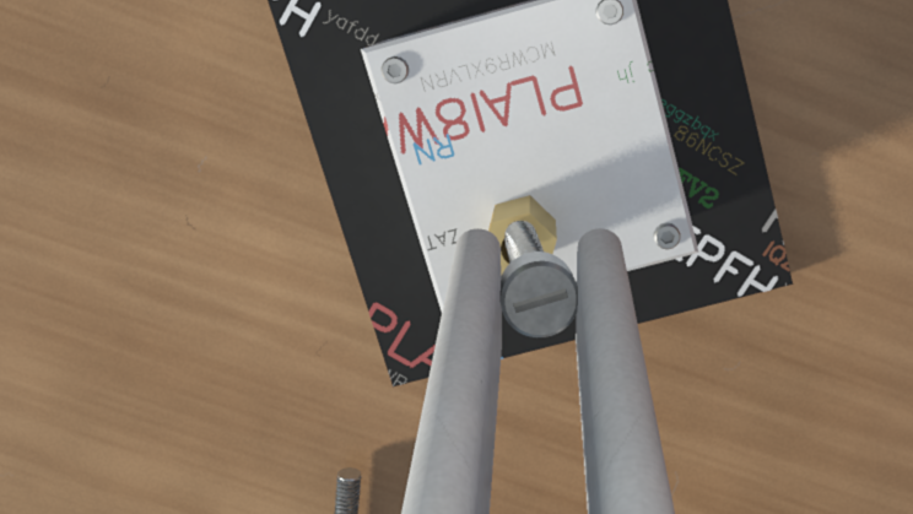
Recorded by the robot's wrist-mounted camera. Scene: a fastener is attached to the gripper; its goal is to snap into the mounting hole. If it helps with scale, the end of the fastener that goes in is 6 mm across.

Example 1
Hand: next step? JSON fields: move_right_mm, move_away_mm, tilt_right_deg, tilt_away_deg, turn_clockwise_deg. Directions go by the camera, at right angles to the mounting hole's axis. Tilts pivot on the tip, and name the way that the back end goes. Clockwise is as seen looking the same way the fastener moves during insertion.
{"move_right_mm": 0.1, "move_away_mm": 2.7, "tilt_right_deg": -5, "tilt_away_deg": 2, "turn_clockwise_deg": 0}

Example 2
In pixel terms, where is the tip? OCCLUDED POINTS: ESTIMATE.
x=520, y=235

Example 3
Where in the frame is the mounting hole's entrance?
x=519, y=249

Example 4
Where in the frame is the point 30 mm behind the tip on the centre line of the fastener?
x=535, y=282

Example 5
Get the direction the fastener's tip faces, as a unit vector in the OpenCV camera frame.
[-0.10, -0.16, 0.98]

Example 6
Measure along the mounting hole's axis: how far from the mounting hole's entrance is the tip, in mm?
0 mm

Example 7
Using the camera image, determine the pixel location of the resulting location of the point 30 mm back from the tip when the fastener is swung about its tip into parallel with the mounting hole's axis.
x=516, y=288

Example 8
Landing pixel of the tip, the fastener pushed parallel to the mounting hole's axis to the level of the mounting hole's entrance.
x=520, y=234

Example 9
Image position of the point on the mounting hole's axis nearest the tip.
x=519, y=249
